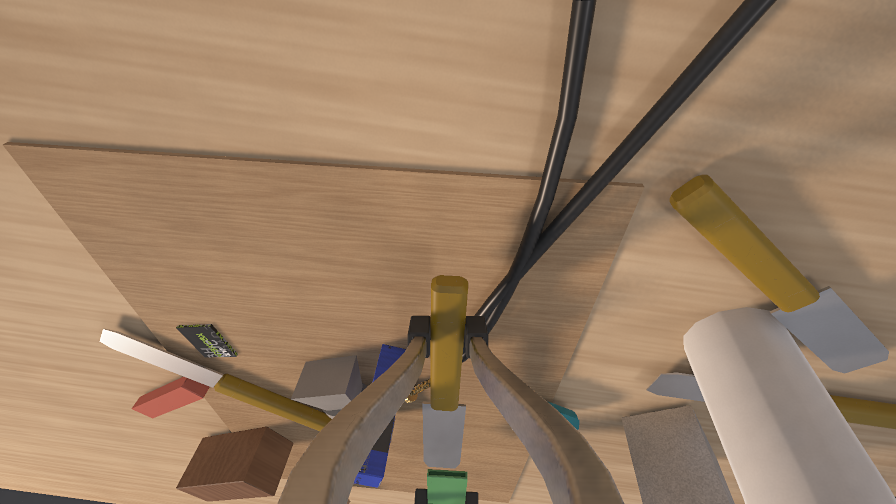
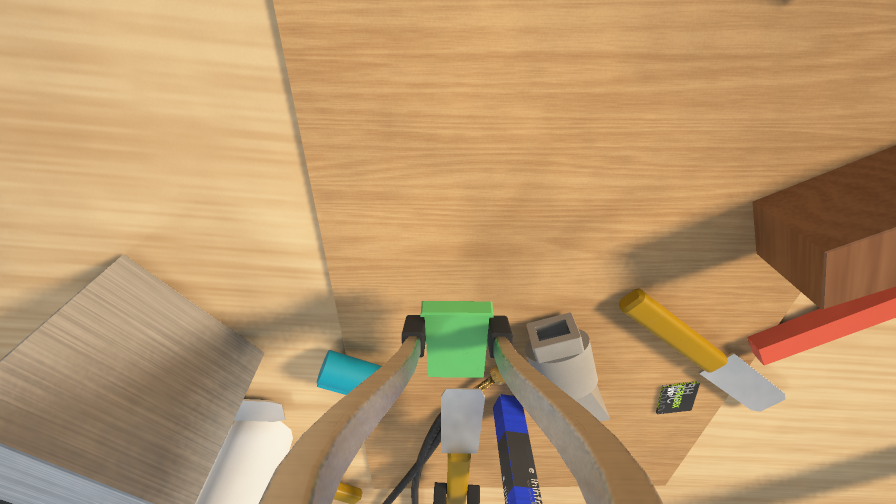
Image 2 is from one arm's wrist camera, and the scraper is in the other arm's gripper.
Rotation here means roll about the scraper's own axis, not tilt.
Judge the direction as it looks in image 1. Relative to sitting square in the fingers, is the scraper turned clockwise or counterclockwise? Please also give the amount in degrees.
3° clockwise
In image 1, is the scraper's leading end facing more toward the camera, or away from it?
Away
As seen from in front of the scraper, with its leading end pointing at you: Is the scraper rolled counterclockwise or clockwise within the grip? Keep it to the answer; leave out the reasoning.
Counterclockwise
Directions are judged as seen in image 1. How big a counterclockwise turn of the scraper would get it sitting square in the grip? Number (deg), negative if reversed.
3
